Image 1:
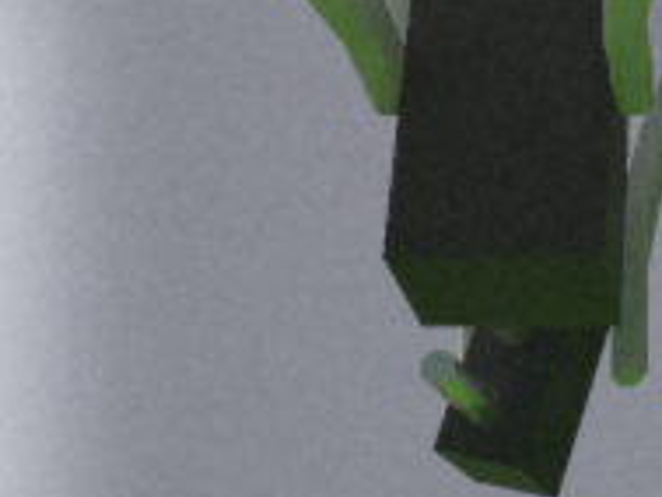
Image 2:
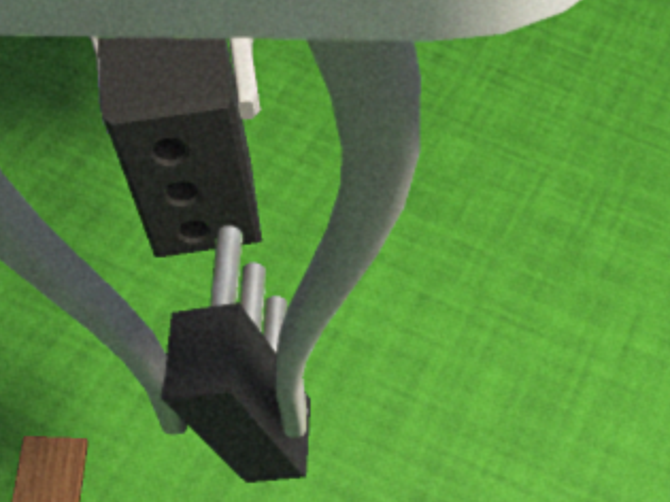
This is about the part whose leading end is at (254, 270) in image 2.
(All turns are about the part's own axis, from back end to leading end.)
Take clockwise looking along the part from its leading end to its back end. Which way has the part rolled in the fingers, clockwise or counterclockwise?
Clockwise
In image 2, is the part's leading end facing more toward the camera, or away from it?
Away
